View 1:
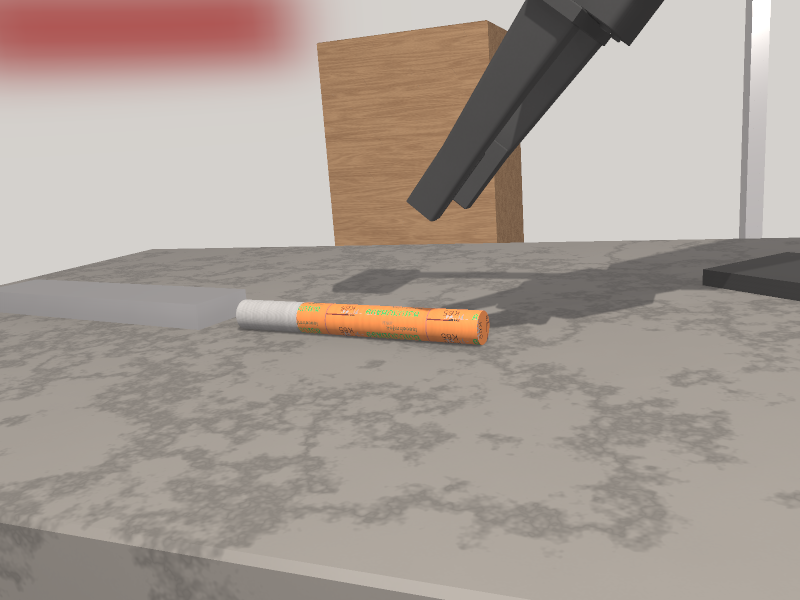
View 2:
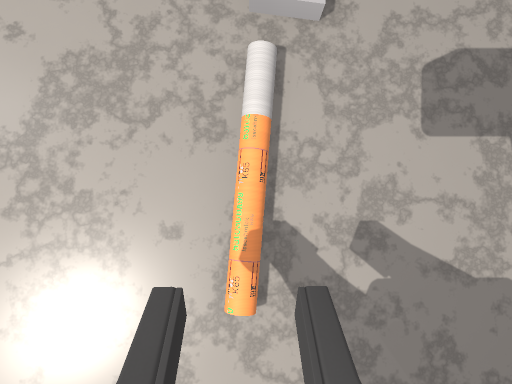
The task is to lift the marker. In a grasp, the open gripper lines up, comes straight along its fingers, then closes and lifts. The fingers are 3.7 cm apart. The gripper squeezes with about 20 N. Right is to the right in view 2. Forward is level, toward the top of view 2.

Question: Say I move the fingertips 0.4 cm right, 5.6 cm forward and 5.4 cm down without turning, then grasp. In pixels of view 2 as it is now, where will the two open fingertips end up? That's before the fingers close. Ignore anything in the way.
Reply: (215, 164) and (286, 165)

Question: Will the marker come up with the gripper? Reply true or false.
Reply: true

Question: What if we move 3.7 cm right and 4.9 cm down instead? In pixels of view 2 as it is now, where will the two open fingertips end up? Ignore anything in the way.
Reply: (279, 278) and (355, 277)

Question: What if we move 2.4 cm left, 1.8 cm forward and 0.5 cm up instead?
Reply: (108, 246) and (224, 246)

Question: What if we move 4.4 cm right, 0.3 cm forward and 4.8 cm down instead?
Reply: (294, 271) and (370, 271)

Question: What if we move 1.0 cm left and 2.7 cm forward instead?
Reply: (157, 218) and (266, 218)

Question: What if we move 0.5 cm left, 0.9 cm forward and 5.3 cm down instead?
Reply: (194, 259) and (269, 259)

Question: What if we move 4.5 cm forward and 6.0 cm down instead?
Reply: (207, 188) and (277, 188)
